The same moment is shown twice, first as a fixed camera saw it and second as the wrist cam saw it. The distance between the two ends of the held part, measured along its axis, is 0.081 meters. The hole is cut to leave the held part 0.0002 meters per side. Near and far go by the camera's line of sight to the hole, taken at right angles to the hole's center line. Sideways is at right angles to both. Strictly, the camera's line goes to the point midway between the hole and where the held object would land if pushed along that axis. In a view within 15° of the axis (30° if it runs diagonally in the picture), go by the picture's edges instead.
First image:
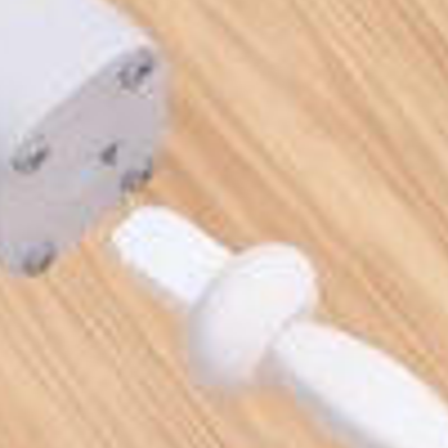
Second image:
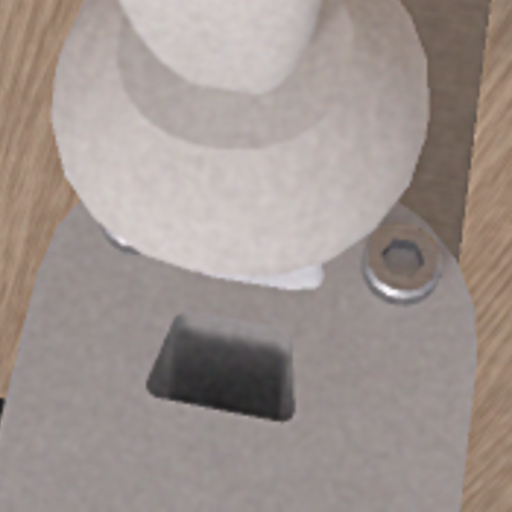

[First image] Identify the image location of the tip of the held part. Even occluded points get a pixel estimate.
[125, 228]
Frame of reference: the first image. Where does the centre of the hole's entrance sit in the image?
[91, 173]
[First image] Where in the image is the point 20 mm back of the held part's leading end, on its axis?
[249, 317]
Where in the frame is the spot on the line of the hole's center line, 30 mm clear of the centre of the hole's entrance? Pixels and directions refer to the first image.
[262, 325]
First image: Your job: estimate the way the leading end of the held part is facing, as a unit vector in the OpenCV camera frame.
[-0.79, -0.53, 0.30]
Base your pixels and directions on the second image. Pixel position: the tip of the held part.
[256, 256]
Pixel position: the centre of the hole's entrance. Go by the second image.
[226, 363]
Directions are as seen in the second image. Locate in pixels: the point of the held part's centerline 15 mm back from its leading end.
[245, 140]
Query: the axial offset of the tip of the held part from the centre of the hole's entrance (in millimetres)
6.8 mm
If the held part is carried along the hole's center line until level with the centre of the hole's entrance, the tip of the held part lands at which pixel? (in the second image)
[250, 301]
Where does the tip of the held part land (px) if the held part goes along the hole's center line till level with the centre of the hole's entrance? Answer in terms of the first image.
[87, 194]
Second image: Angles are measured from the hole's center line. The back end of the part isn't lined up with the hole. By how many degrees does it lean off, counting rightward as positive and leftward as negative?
-6°
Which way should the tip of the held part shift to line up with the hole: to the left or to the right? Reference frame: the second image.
Left
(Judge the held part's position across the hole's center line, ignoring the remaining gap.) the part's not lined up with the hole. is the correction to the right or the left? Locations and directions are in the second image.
to the left
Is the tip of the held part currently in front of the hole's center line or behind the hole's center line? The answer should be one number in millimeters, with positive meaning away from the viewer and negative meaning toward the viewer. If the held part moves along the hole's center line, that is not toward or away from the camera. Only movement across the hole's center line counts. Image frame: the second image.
4.2
